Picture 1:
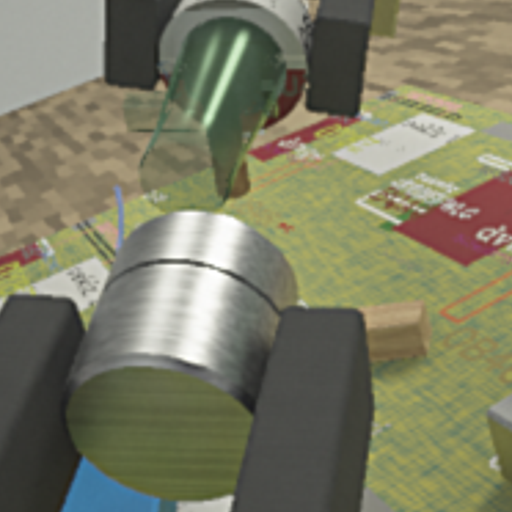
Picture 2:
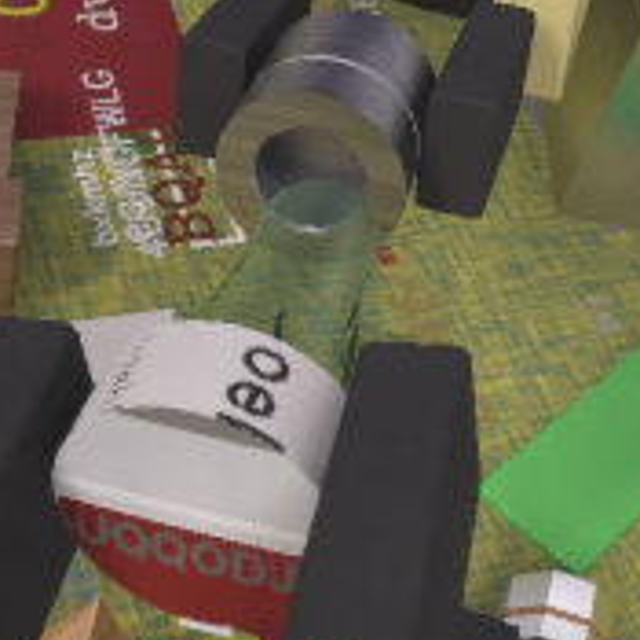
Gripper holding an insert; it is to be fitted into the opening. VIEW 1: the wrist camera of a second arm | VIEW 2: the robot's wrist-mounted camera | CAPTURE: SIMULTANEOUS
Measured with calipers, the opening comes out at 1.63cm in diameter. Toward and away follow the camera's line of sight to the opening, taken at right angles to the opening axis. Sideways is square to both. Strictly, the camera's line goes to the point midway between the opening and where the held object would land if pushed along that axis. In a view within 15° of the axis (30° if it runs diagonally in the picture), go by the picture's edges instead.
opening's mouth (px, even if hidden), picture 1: [205, 288]
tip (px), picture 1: [183, 182]
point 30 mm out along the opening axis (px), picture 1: [236, 178]
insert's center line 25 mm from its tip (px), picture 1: [214, 107]
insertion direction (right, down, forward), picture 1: [0.01, 0.49, -0.87]
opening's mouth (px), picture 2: [308, 181]
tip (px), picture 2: [325, 230]
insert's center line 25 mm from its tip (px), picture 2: [272, 347]
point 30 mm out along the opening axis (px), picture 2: [254, 301]
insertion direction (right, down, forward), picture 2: [0.05, -0.46, 0.89]
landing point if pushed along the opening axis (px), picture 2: [356, 154]
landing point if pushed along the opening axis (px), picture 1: [156, 257]

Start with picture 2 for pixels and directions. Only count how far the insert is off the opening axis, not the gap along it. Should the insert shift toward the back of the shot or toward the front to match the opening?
Toward the back

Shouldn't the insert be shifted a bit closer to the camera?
No

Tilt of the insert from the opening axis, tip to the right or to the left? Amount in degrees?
right, 1°

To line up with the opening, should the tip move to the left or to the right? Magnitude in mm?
left, 4.7 mm

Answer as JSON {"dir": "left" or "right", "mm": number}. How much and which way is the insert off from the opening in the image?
{"dir": "right", "mm": 4.7}

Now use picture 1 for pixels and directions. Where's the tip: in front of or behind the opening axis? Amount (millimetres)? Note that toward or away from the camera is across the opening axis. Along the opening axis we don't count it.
in front, 2.8 mm
